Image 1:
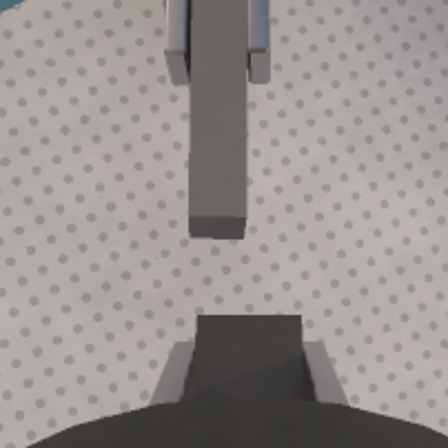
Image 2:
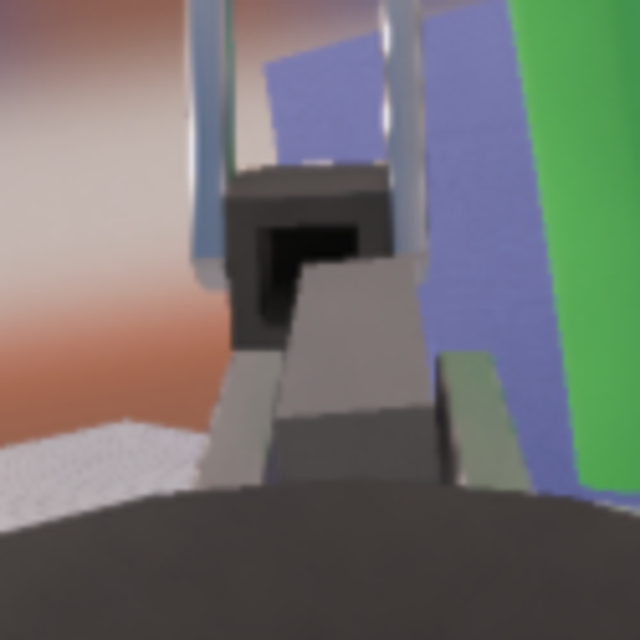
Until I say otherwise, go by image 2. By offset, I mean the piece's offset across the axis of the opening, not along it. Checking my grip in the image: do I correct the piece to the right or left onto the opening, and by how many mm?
Left, 9 mm

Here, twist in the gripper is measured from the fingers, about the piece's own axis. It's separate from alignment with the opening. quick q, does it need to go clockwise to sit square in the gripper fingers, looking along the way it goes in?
yes

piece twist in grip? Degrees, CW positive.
-6°
